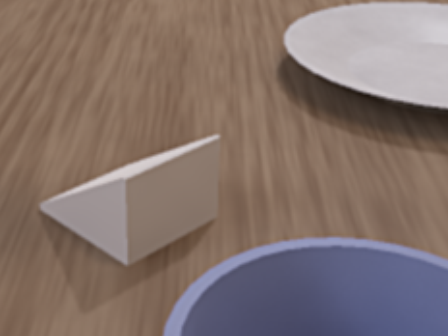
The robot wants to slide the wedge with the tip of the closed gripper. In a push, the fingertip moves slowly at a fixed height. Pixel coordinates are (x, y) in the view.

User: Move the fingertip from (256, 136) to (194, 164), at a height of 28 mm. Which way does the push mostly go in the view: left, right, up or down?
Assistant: left

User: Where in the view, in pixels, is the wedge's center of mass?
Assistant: (140, 193)

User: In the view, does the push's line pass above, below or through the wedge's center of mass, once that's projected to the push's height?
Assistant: Below it

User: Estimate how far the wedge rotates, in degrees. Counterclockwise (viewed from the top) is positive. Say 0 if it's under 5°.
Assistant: -15
